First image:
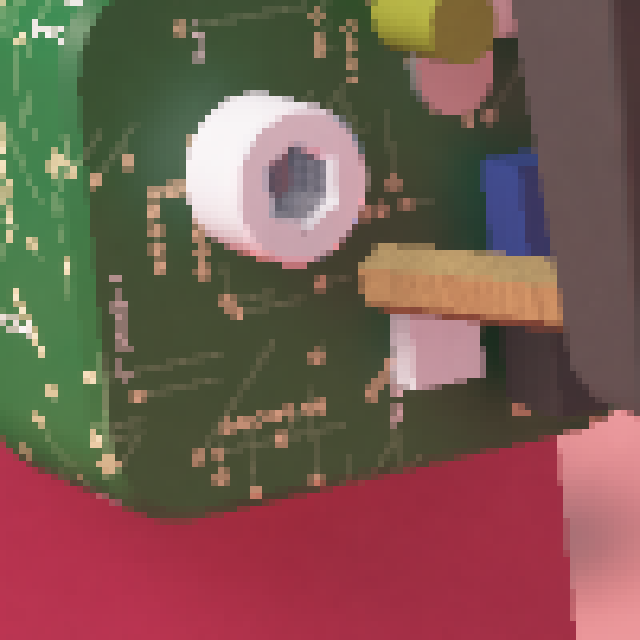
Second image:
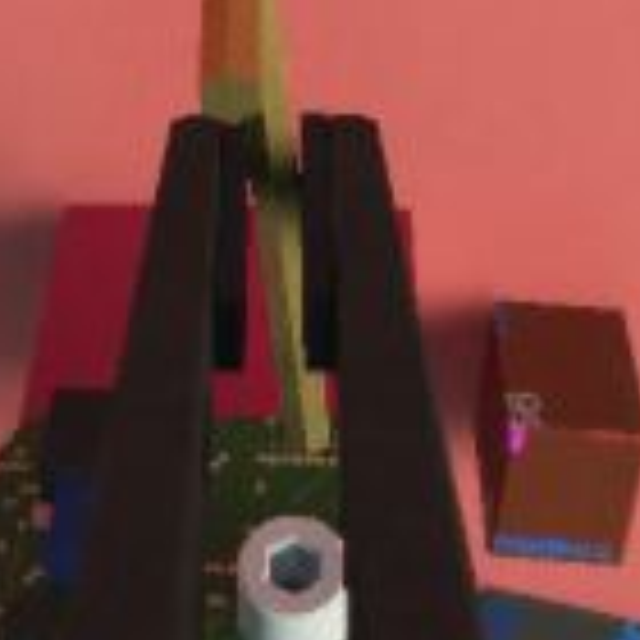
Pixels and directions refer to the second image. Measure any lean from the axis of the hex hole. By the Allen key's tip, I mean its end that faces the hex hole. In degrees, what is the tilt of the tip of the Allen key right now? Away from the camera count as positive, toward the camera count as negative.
+5°

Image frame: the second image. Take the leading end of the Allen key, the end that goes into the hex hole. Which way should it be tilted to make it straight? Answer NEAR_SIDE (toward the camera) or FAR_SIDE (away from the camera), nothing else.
NEAR_SIDE

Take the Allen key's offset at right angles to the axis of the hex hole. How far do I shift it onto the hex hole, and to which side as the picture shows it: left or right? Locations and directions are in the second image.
1.3 mm to the left

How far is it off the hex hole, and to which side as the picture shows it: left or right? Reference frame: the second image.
1.3 mm to the right

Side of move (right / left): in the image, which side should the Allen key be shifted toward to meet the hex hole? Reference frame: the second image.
Left

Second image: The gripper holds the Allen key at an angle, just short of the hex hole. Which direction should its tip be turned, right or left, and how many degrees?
Left, 5 degrees

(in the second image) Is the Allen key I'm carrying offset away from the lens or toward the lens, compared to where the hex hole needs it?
It's offset away from the lens.
